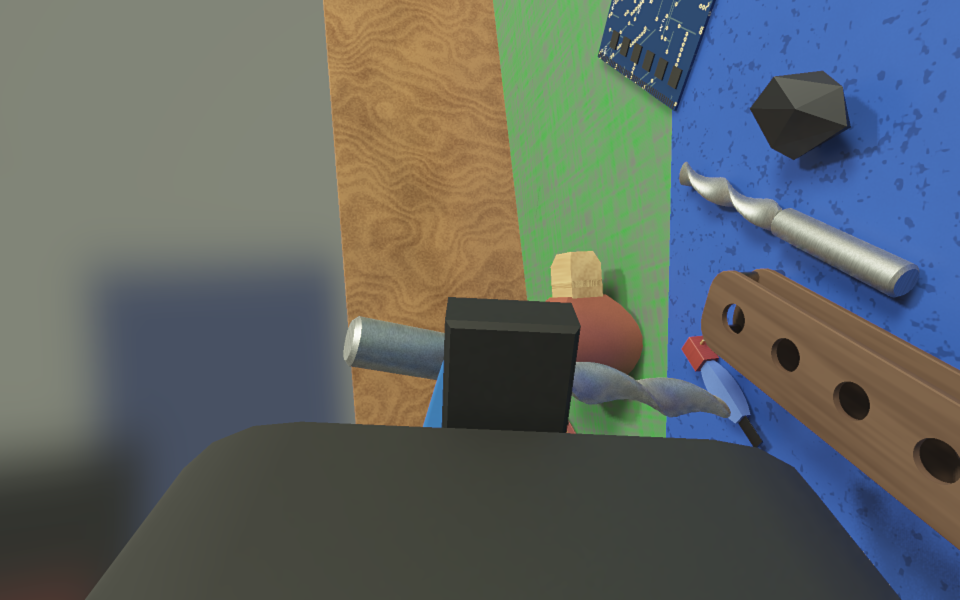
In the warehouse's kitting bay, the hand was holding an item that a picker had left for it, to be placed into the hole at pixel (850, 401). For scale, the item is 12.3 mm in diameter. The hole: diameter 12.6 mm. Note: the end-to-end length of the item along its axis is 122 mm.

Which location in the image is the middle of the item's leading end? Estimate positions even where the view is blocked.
(717, 405)

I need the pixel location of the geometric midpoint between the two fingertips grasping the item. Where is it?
(479, 353)

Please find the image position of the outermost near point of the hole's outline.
(868, 398)

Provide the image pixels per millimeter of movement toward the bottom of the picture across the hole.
3.3

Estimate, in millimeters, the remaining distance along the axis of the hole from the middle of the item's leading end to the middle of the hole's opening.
36.4 mm

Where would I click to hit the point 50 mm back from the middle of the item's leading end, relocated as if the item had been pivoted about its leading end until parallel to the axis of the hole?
(579, 426)

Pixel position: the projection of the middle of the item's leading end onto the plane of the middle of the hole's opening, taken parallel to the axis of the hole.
(803, 393)

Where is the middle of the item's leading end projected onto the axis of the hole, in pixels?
(758, 415)

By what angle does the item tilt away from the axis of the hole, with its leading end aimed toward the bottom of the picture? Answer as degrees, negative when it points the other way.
13

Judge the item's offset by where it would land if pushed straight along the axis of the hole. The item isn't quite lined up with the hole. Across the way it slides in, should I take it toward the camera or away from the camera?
toward

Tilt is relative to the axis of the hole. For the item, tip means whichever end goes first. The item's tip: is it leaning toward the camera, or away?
away

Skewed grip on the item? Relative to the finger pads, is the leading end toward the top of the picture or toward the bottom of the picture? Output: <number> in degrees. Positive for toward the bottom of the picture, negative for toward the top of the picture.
17
